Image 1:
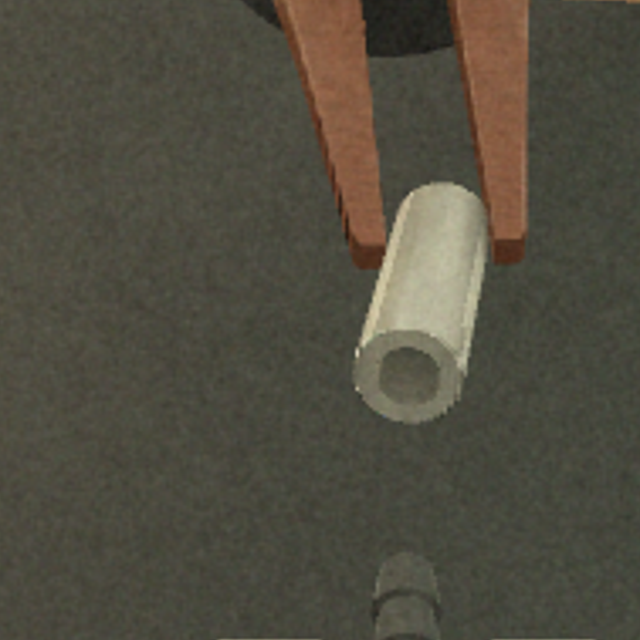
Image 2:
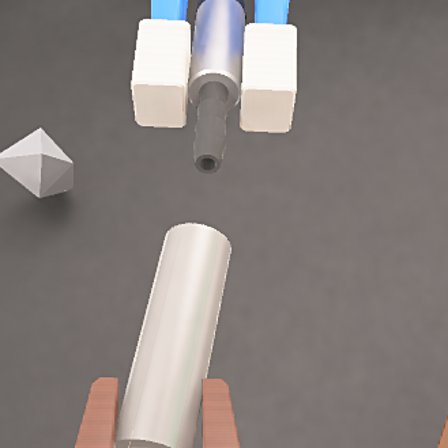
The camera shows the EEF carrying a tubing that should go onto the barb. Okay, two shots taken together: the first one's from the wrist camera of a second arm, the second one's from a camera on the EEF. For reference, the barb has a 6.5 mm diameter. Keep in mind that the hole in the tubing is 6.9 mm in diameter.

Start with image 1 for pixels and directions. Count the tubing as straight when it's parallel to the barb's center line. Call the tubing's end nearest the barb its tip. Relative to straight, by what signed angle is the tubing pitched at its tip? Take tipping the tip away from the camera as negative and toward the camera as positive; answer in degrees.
+7.6°

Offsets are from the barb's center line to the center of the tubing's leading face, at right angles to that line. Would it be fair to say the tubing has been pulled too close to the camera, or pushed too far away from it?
pulled

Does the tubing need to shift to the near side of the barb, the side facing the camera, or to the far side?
far

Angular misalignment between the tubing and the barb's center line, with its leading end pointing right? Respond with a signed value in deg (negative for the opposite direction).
-6.5

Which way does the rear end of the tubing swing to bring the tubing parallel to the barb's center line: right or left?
left

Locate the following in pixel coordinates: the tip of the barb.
[406, 572]

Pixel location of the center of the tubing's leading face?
[407, 376]

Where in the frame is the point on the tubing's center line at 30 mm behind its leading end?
[436, 256]

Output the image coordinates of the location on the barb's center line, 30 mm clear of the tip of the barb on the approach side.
[406, 384]

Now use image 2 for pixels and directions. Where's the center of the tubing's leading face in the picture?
[198, 242]

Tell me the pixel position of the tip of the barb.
[207, 164]

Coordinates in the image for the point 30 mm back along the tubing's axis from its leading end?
[162, 403]

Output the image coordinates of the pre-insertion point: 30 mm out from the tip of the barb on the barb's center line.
[197, 279]

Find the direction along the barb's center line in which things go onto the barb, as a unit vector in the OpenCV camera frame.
[0.09, -0.69, 0.72]

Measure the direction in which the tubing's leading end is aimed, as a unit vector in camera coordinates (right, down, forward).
[0.20, -0.76, 0.61]

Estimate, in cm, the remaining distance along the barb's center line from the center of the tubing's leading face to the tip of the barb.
2.5 cm

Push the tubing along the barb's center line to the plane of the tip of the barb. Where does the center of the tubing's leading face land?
[207, 147]

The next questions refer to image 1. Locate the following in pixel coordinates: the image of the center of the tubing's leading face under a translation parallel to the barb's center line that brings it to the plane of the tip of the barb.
[407, 538]
